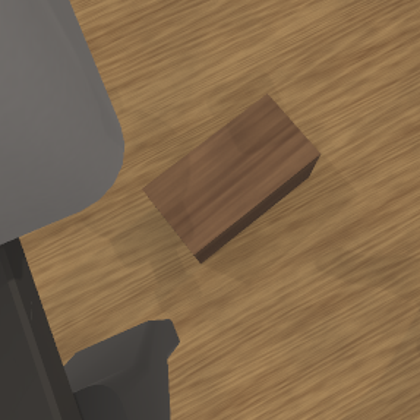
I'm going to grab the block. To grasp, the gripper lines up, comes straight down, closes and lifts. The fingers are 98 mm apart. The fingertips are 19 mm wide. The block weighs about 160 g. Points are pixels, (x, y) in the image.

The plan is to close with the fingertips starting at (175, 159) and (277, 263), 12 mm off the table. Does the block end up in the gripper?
Yes.
